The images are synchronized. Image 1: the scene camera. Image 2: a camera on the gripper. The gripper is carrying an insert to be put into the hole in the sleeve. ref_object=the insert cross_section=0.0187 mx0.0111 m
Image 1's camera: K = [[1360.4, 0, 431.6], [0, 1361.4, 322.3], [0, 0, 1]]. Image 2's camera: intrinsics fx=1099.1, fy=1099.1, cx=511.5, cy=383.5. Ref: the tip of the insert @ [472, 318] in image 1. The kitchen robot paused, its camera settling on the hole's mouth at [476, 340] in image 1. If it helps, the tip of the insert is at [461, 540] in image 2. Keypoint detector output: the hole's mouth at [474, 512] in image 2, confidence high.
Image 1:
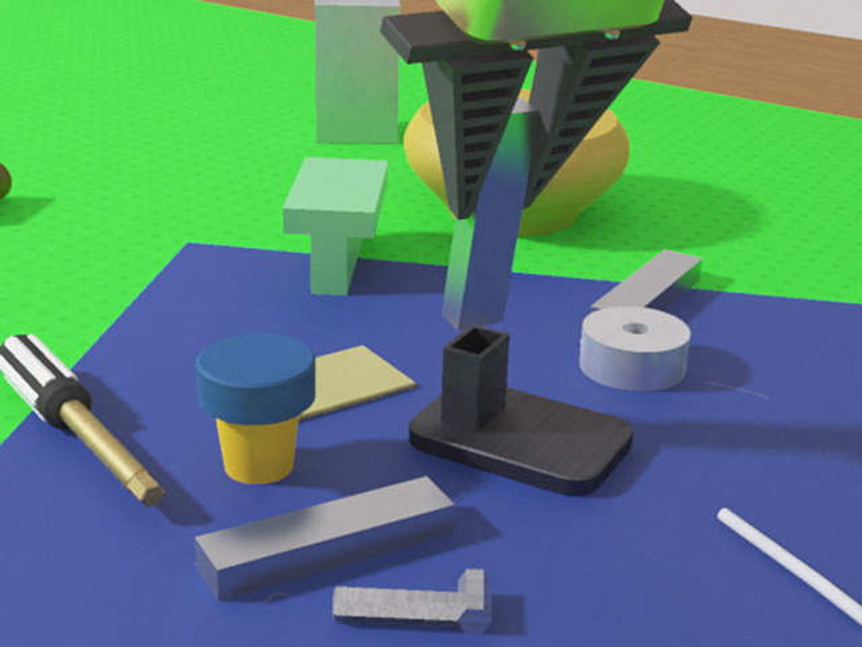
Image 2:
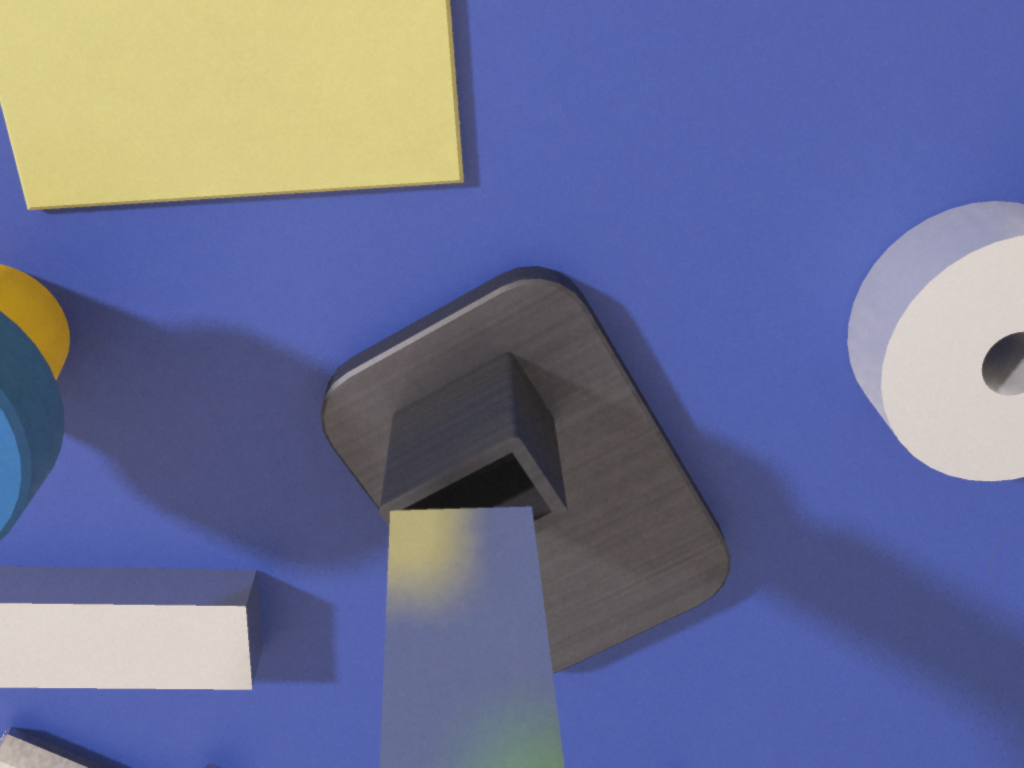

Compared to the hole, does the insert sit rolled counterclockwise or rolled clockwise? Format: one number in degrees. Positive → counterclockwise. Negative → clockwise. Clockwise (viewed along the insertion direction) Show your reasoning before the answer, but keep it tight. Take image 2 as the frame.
Across its tip, its midline runs from [392, 542] to [530, 538]
Matched to the hole, that would run from [403, 568] to [521, 511]
So it's rolled about 30° clockwise
Final answer: -30
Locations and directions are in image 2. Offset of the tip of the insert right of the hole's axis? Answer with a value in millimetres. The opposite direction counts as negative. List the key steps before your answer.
Tip at [461, 540], hole at [474, 512]
Gap along the axis ≈ 8.6 mm
Pushed straight in, it lands at [462, 506]
Its miss has a component of 12.0 px left
Scale that way ≈ 7.03 px/mm
Offset = 12.0 / 7.03 = 1.7 mm
Final answer: -1.7
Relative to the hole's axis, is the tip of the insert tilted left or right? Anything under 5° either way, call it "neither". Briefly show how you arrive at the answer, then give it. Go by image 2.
Tip at [461, 540]
30 mm back along its center line: [469, 717]
If it were straight, that would be at [459, 692]
The difference has a component of 9.2 px right
At about 8.98 px/mm, that's 9.2 / 8.98 = 1.0 mm
Its rear end leans asin(1.0 / 30) = 2° that way, so its tip points left
Final answer: neither
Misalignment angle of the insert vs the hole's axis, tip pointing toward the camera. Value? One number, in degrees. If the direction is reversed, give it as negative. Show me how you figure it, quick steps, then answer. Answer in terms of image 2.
Tip at [461, 540]
30 mm back along its center line: [469, 717]
If it were straight, that would be at [459, 692]
The difference has a component of 26.9 px away from the camera
At about 6.96 px/mm, that's 26.9 / 6.96 = 3.9 mm
Its rear end leans asin(3.9 / 30) = 7° that way, so its tip points toward the camera
Final answer: +7
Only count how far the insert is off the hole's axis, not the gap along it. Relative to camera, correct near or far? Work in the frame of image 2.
Far
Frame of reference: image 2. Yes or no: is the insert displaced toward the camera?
Yes
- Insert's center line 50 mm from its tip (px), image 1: [493, 188]
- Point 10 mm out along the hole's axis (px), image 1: [478, 314]
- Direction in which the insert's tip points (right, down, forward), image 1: [-0.12, 0.86, 0.50]
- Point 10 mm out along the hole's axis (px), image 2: [474, 552]
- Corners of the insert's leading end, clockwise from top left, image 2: [390, 510], [531, 506], [529, 568], [393, 573]
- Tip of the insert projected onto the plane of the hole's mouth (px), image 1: [471, 340]
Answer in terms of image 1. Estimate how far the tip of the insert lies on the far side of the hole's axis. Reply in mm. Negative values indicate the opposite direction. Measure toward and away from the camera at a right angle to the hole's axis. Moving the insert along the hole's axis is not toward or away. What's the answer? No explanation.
-0.1
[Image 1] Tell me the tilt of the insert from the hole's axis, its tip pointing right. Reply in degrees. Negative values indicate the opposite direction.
-6
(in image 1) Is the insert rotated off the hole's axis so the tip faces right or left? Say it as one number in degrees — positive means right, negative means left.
-6
